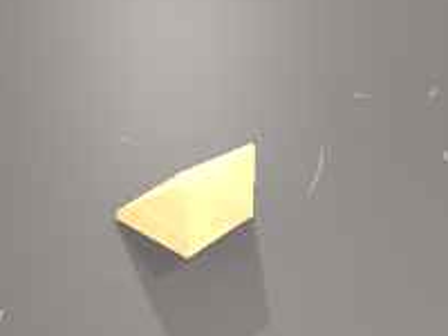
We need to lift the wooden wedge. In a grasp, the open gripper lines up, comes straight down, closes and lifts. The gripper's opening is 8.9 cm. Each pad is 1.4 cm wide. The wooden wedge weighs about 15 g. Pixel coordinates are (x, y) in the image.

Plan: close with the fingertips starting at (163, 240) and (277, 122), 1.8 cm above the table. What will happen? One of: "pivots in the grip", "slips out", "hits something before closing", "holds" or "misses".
holds
